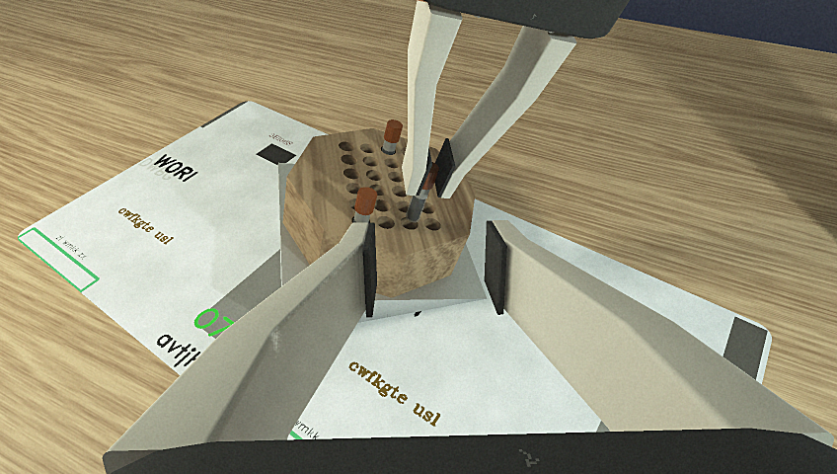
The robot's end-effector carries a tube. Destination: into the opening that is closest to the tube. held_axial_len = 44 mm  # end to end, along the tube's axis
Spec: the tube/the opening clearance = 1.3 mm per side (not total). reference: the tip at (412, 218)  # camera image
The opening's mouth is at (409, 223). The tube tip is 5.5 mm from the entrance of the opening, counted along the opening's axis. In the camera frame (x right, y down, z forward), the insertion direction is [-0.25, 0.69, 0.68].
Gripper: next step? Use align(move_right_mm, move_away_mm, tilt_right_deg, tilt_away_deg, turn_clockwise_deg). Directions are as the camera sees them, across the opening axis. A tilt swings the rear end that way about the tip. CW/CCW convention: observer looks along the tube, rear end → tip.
align(-0.8, 0.3, 0, 0, 0)
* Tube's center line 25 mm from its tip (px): (421, 189)
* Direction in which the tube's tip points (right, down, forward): [-0.25, 0.69, 0.68]
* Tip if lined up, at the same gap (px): (411, 217)
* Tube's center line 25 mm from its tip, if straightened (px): (421, 189)
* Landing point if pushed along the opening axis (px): (410, 223)
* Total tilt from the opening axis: 0°
